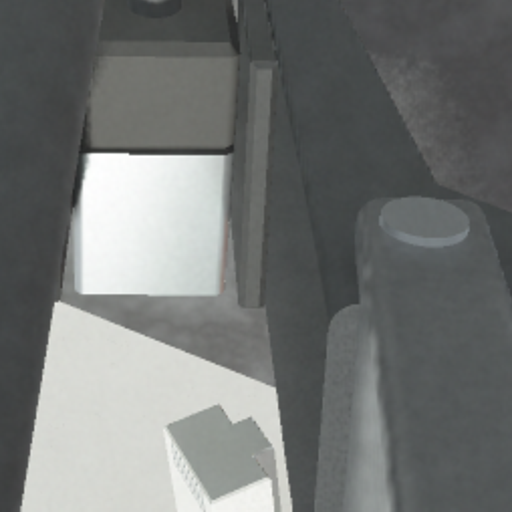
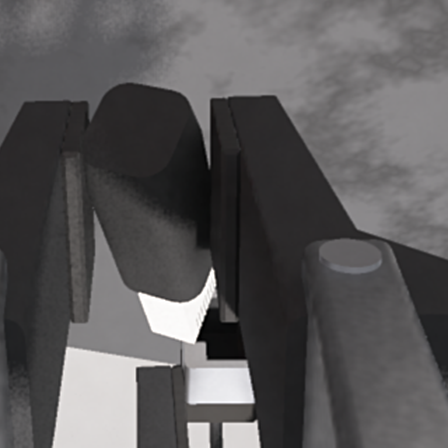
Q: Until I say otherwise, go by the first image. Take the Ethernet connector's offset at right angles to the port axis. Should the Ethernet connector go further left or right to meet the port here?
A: left

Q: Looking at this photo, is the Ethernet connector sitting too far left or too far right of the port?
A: It's sitting too far right.

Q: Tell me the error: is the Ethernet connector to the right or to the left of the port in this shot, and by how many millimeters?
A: To the right, 7.7 millimeters

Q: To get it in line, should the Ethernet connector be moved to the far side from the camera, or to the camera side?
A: To the far side from the camera, 5.6 mm.

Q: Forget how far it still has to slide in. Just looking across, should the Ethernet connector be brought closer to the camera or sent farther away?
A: farther away

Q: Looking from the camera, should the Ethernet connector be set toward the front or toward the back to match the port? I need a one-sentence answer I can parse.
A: It should be set toward the back.

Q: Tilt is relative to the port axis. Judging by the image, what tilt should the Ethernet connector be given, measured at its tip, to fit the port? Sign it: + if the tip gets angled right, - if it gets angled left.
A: 8°

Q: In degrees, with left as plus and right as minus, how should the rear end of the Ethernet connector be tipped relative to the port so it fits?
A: +8°
